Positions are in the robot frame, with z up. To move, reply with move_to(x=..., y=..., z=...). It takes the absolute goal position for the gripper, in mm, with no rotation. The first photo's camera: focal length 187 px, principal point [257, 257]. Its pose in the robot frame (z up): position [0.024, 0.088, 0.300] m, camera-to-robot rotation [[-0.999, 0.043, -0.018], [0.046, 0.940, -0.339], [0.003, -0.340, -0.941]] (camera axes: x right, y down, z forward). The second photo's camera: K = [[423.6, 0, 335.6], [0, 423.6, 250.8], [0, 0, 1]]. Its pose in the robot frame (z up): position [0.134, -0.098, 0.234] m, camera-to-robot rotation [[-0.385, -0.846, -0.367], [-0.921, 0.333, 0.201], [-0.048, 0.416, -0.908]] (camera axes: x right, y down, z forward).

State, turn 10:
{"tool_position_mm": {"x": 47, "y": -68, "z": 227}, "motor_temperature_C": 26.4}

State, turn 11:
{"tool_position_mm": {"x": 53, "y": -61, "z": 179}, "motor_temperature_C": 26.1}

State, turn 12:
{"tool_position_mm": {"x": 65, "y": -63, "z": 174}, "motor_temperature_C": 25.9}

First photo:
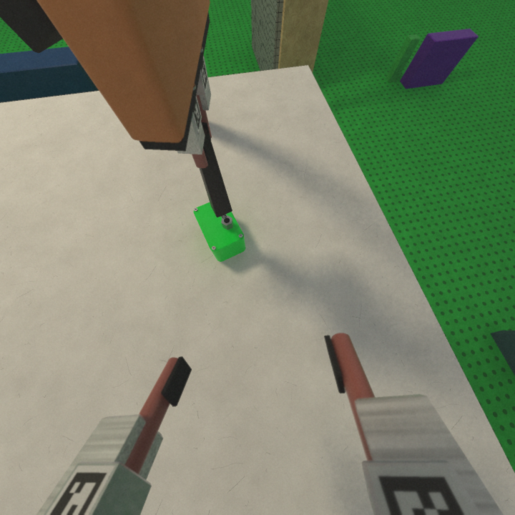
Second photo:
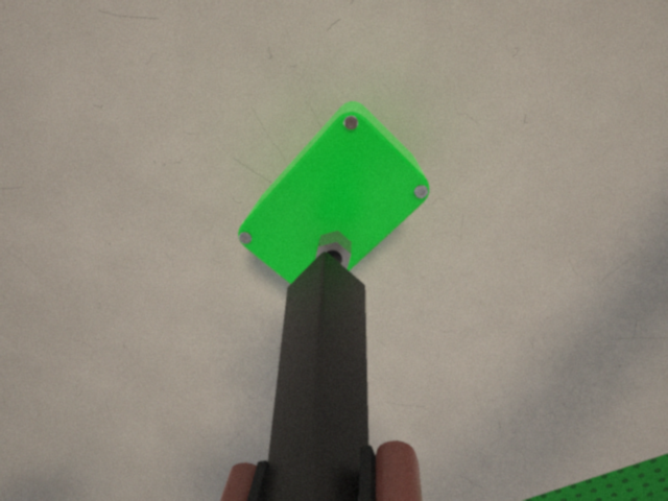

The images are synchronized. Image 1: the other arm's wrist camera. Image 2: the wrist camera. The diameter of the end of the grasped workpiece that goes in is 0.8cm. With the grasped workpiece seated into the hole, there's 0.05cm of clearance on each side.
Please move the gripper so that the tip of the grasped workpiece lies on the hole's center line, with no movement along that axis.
move_to(x=63, y=-64, z=174)

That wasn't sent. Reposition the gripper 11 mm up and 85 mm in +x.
move_to(x=150, y=-63, z=185)

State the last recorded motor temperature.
25.9 C

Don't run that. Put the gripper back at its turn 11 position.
move_to(x=53, y=-61, z=179)
